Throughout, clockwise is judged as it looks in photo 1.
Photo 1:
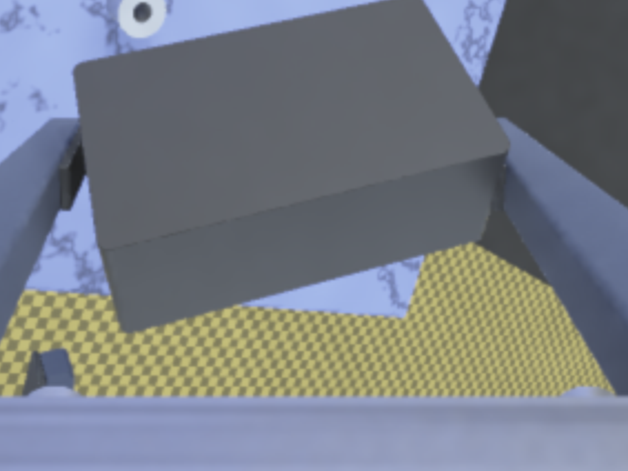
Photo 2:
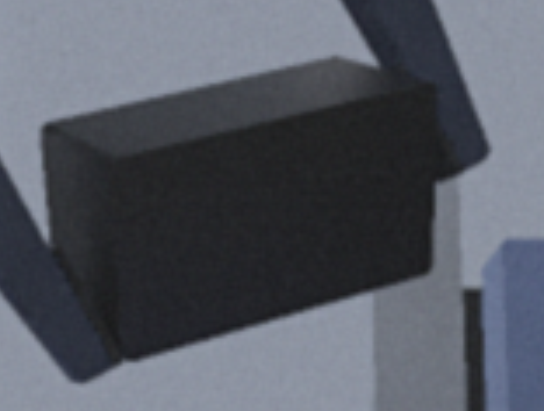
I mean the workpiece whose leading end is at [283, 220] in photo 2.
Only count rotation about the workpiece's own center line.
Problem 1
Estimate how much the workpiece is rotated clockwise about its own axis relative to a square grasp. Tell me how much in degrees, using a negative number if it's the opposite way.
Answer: -15
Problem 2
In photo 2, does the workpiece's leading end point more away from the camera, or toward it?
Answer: toward
